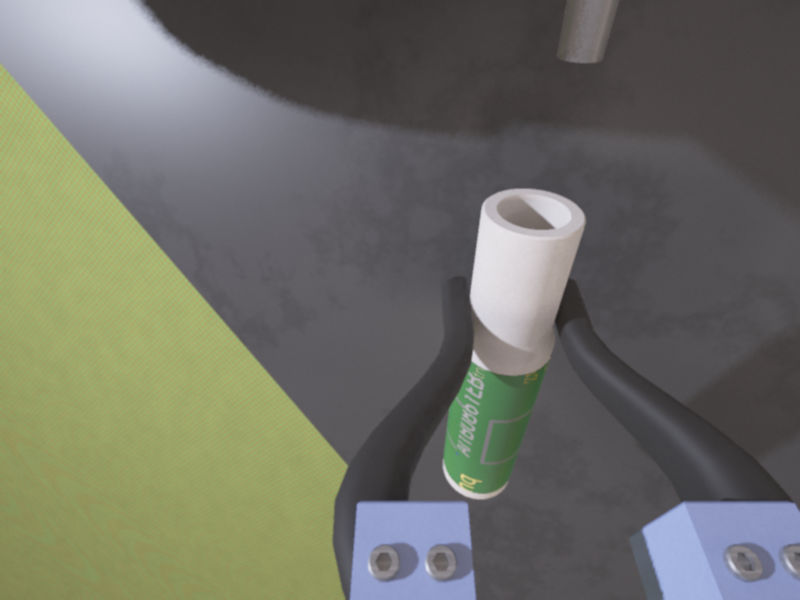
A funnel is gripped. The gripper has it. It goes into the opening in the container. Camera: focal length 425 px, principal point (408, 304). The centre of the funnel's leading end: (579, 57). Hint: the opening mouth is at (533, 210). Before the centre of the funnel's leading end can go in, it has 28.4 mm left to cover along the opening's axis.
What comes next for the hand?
It's lined up and straight, so slide it straight in.
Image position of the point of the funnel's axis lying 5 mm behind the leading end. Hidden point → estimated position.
(587, 21)
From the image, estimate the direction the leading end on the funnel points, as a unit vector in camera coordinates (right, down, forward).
[0.00, 0.75, 0.66]
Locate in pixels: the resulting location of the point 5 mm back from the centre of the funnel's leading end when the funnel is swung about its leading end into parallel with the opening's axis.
(588, 21)
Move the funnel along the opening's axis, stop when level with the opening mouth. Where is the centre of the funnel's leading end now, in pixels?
(541, 214)
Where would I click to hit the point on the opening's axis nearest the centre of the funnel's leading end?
(567, 55)
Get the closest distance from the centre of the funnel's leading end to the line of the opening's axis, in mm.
2
